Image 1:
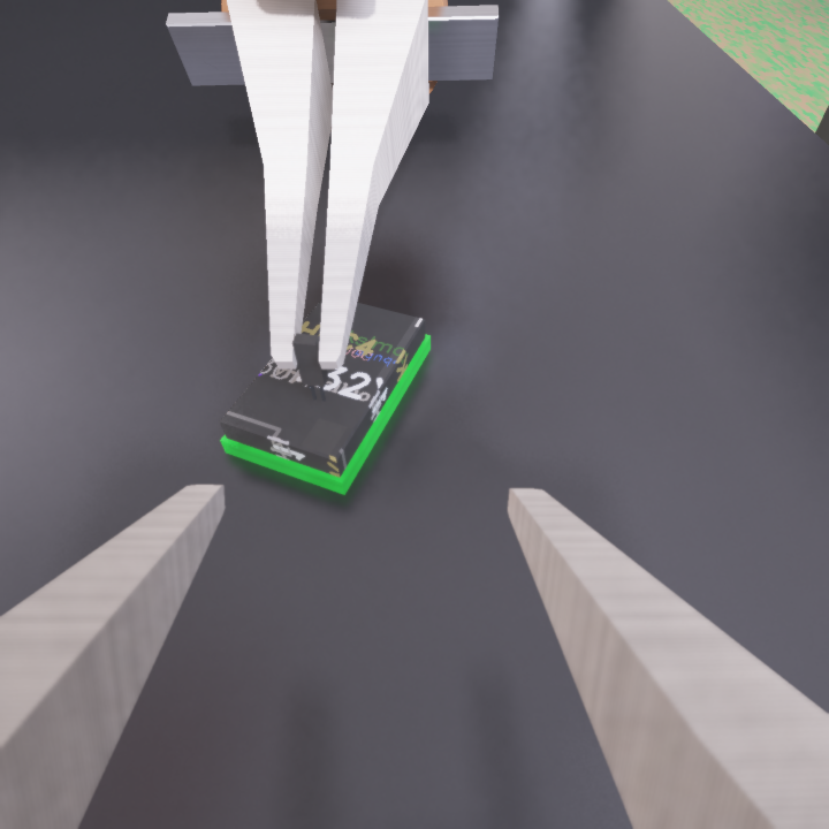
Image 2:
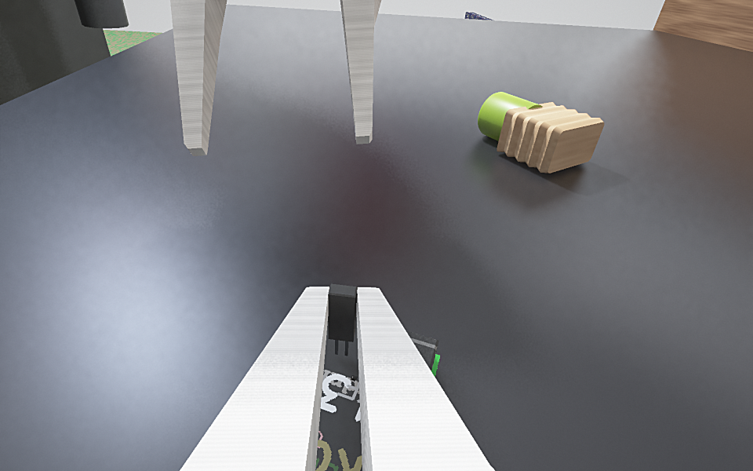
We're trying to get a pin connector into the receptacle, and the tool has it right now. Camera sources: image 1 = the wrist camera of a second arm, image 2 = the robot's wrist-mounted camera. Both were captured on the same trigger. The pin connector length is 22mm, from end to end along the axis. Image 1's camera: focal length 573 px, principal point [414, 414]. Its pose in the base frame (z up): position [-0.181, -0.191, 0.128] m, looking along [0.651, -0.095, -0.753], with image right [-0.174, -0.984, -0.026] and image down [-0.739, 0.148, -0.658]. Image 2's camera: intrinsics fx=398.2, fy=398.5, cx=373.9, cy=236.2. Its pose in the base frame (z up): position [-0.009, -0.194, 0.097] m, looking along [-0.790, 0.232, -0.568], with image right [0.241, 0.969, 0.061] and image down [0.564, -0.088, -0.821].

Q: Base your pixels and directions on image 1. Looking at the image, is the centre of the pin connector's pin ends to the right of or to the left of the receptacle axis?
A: right

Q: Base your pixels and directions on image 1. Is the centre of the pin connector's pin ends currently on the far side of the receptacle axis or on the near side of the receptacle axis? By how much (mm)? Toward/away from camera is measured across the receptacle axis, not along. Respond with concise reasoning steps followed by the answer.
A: Image 1: lower end at [319, 399], receptacle at [308, 385]
Image 2: lower end at [341, 354], receptacle at [358, 379]
Let g be the gap along the axis, d the offset away from image 1's camera, and s the offset to the right in image 1
s ≈ 2.2 mm
In image 1 it looks -4.4 mm out along the axis: 0.71 g + 0.7 d - 0.01 s = -4.4
In image 2 it looks 5.9 mm out along the axis: 0.58 g - 0.76 d - 0.29 s = 5.9
Solving: g = 1.3 mm, d = -7.6 mm
So: near side, 7.6 mm

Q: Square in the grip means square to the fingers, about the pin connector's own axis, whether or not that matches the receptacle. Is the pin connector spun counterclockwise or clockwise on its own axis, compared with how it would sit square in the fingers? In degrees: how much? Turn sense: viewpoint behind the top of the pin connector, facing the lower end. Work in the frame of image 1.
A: clockwise, 9°

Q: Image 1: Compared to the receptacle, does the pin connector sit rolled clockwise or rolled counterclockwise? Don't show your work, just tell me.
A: counterclockwise
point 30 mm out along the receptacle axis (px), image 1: [287, 298]
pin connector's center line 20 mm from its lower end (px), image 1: [307, 343]
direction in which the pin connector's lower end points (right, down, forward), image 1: [0.03, 0.66, 0.75]
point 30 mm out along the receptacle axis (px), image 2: [364, 286]
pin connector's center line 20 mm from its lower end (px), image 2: [342, 295]
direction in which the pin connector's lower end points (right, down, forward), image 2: [-0.06, 0.82, 0.57]
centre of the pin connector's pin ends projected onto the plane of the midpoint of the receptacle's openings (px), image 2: [341, 357]
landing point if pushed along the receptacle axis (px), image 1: [320, 402]
